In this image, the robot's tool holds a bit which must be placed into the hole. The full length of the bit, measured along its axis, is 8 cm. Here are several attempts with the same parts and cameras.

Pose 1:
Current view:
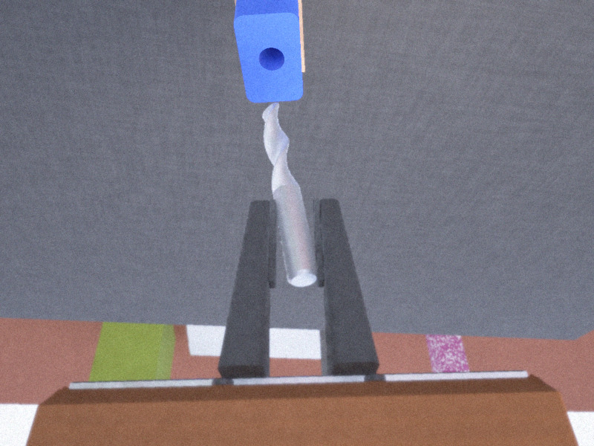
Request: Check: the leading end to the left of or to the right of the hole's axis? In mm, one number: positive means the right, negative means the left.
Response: 0.0
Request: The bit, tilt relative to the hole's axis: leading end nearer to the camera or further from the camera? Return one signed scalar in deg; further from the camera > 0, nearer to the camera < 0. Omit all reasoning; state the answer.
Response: +1
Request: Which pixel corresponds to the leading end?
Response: (270, 110)

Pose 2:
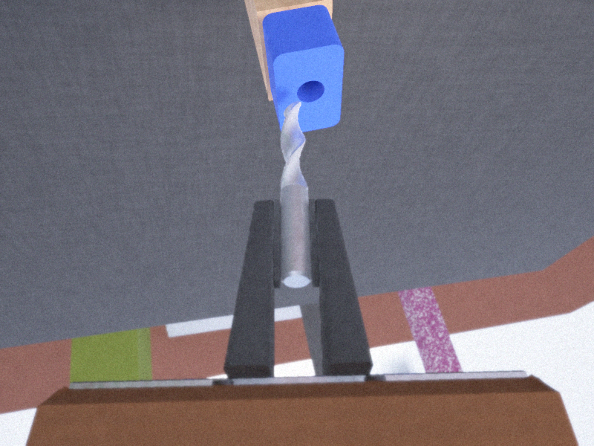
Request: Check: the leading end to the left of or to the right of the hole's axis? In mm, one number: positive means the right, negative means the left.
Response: -9.4
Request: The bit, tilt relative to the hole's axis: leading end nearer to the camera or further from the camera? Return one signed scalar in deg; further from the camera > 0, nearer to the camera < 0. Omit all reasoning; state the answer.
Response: +8
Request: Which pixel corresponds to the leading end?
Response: (292, 108)

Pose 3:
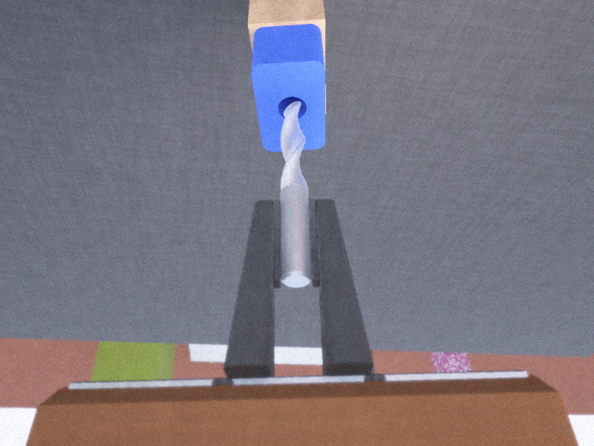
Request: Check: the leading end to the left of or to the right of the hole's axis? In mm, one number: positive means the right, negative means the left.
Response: 0.0
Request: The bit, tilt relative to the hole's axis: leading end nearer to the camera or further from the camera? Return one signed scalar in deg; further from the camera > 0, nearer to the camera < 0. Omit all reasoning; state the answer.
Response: 0
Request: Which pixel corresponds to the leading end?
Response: (292, 108)

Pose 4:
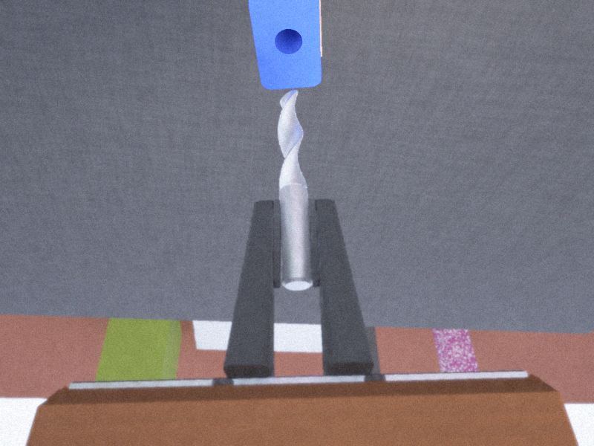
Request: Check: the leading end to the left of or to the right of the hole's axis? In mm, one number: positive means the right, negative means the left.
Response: -0.3
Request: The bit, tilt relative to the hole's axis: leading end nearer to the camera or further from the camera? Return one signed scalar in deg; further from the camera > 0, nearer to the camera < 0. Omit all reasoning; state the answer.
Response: -6
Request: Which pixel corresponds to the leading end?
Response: (288, 97)

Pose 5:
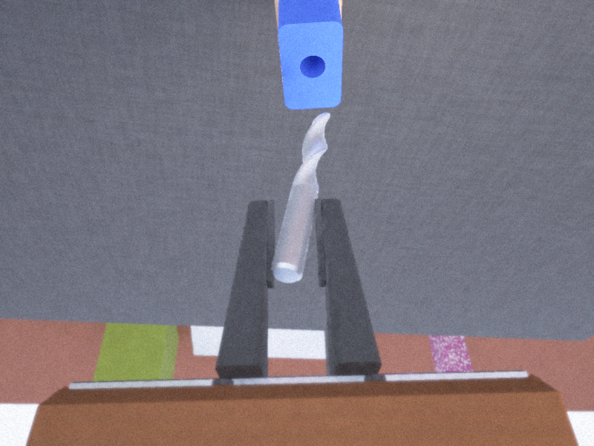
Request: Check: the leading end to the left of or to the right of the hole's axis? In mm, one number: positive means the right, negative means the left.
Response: +1.9
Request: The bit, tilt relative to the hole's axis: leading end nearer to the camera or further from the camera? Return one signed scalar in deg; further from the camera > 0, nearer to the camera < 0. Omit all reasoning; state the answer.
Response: +7
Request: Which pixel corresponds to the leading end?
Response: (321, 119)

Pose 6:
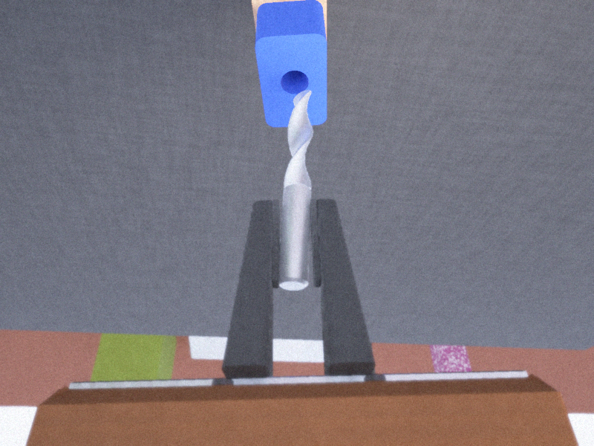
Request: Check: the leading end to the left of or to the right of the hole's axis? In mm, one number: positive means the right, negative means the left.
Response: +2.9
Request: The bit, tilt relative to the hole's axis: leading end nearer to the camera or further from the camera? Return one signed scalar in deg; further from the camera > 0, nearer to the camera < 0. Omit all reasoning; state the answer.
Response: -7
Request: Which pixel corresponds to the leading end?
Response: (302, 96)

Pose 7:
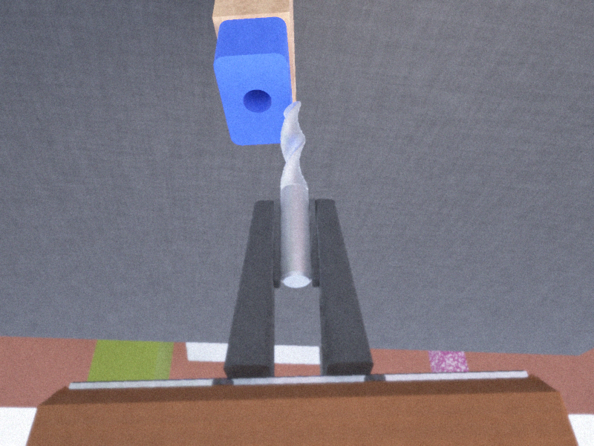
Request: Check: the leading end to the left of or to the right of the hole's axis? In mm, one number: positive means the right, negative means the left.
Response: +14.4
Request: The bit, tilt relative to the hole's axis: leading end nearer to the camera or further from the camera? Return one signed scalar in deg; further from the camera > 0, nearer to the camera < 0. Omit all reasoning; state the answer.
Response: 0
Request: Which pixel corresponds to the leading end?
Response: (292, 108)

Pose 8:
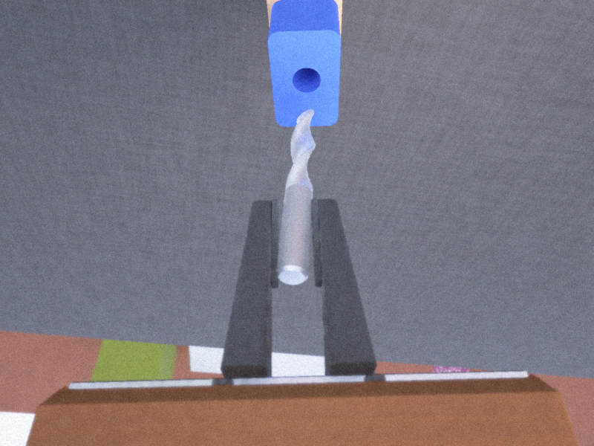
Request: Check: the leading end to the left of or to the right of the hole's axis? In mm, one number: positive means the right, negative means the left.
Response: -0.4
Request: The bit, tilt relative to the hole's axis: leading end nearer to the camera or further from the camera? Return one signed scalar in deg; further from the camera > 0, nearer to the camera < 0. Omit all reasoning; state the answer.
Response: +3
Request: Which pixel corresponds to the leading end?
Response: (305, 116)
